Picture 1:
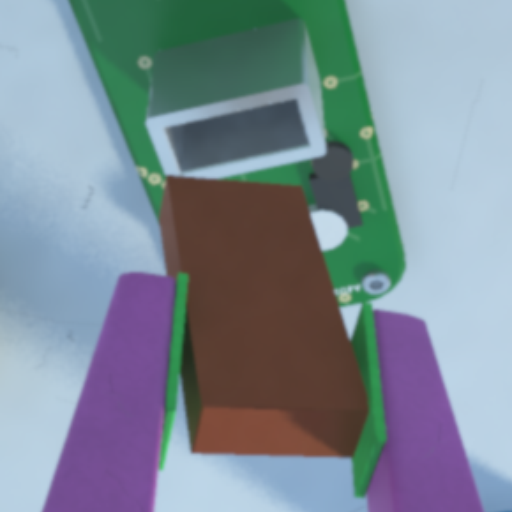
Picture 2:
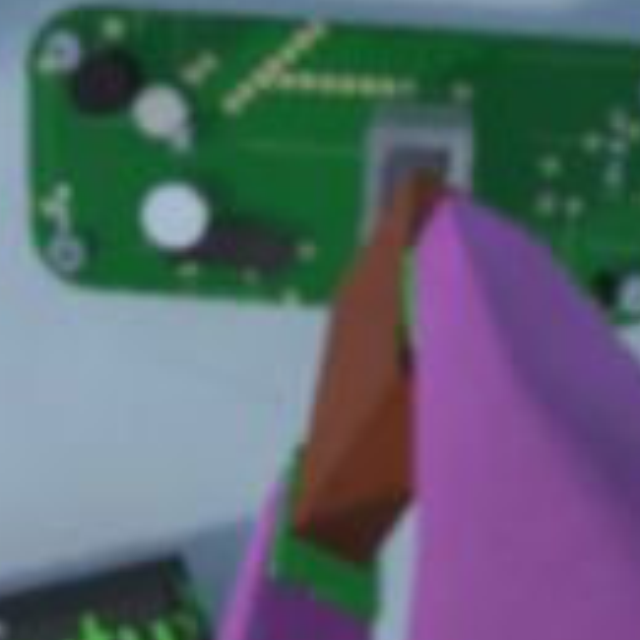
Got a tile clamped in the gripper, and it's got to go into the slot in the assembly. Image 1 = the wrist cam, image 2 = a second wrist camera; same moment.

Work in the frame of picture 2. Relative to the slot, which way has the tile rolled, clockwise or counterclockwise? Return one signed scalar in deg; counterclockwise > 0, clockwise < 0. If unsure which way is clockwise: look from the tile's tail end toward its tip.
-26
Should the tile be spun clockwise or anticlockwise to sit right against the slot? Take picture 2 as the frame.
anticlockwise
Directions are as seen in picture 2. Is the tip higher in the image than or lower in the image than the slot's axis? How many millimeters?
higher, 1.1 mm
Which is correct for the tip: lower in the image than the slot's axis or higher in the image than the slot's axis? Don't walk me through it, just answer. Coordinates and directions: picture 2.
higher
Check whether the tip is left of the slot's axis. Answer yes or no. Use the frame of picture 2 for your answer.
yes
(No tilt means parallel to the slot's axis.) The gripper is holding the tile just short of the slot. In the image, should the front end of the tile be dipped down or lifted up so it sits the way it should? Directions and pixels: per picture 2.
down
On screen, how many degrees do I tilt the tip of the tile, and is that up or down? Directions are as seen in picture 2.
8°, down
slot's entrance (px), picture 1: [236, 137]
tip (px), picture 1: [230, 201]
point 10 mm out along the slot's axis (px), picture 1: [236, 182]
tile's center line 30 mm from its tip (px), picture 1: [266, 365]
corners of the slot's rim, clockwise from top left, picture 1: [164, 128], [295, 99], [308, 145], [180, 173]
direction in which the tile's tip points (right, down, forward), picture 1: [-0.15, -0.60, 0.78]
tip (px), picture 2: [401, 245]
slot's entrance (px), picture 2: [414, 224]
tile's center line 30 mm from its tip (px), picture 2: [386, 403]
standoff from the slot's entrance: 12.2 mm
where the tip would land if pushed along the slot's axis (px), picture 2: [405, 214]
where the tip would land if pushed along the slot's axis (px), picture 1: [231, 145]
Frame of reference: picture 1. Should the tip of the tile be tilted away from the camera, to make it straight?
No
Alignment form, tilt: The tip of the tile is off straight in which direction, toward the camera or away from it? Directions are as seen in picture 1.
The tip is off straight by 3° away from the camera.
